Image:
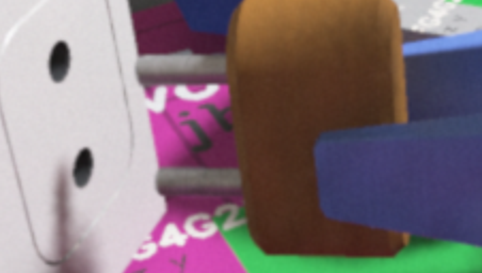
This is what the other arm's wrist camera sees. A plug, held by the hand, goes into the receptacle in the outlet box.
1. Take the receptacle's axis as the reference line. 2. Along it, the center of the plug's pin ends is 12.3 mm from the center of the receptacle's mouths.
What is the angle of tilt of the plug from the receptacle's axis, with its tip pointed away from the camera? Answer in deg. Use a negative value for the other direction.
-9
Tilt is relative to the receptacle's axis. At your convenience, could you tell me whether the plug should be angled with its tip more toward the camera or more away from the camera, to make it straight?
Away
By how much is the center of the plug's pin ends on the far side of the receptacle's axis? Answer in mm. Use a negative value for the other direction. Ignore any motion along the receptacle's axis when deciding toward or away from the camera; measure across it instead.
1.2
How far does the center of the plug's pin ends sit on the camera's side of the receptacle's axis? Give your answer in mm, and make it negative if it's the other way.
-1.2
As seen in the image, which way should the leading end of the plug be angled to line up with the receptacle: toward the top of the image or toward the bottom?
top
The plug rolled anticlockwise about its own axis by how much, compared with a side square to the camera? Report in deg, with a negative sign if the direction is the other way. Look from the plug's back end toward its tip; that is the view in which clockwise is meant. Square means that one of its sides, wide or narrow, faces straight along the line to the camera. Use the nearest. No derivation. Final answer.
31
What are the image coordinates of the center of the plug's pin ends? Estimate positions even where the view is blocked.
x=148, y=127
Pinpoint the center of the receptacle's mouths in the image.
x=71, y=116
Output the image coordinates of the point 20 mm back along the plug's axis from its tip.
x=281, y=127
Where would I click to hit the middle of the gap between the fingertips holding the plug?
x=328, y=133
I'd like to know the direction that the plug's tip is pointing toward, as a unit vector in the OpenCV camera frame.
[-0.97, 0.02, 0.22]
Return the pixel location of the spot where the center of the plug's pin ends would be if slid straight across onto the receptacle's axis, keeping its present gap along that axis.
x=144, y=124
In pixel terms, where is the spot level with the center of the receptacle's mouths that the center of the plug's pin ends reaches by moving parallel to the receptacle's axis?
x=75, y=119
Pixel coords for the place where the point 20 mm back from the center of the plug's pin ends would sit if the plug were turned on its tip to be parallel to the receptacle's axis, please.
x=274, y=143
